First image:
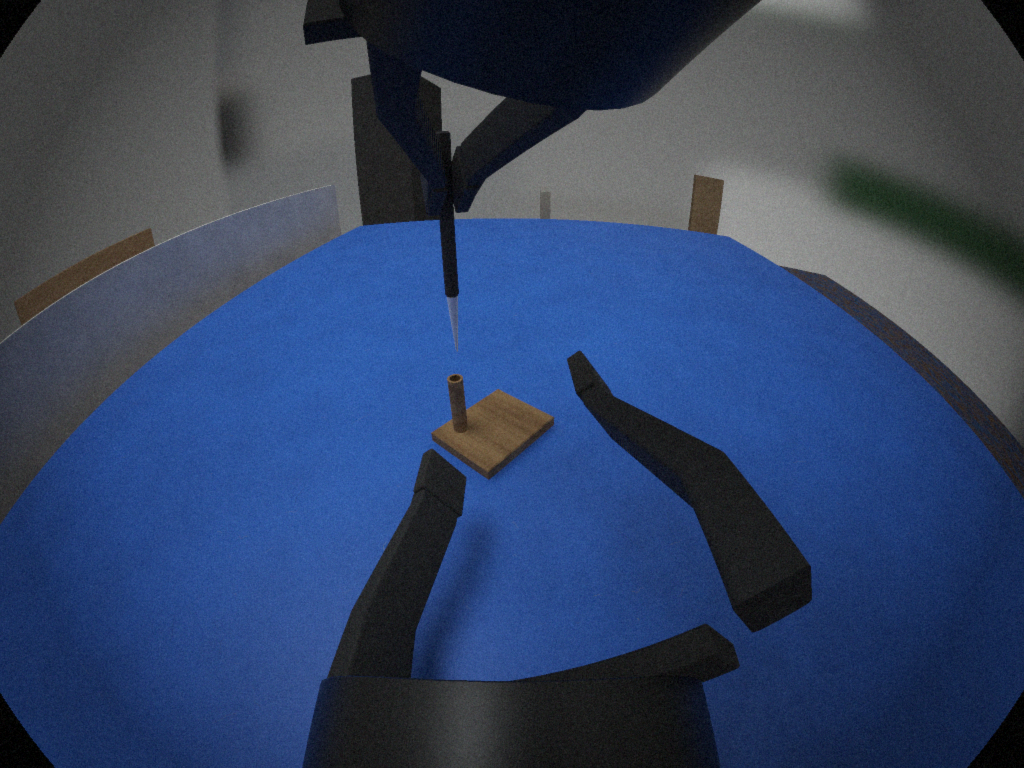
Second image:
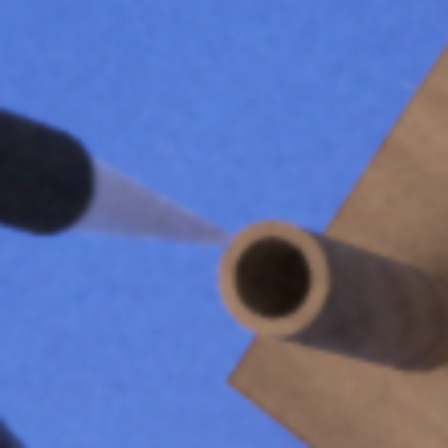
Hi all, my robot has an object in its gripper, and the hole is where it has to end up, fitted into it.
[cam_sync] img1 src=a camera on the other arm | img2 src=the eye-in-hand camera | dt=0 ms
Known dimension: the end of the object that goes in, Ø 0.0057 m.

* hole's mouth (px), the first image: x=455, y=378
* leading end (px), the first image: x=457, y=350
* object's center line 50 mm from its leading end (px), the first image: x=449, y=257
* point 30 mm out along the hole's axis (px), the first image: x=449, y=328
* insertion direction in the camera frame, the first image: [0.01, 0.83, 0.55]
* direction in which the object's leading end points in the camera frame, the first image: [0.01, 0.83, 0.55]
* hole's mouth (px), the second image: x=272, y=277
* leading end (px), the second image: x=225, y=239
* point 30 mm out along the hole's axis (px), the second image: x=122, y=231
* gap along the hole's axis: 16.7 mm
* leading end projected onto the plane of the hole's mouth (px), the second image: x=303, y=264
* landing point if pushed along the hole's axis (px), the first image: x=459, y=377
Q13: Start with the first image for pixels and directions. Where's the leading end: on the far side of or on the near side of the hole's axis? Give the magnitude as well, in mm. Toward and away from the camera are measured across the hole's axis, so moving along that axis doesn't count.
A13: far side, 0.3 mm
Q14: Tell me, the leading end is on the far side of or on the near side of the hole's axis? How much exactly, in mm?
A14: far side, 0.3 mm
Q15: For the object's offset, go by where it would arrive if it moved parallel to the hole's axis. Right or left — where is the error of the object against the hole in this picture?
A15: Right
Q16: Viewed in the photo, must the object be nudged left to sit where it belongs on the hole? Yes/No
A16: Yes
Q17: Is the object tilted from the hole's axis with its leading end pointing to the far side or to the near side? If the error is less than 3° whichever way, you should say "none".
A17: none
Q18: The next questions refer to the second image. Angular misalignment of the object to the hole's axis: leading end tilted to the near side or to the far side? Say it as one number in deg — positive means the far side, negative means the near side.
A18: 0
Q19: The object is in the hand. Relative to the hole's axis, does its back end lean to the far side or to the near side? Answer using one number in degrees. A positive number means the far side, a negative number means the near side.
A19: 0
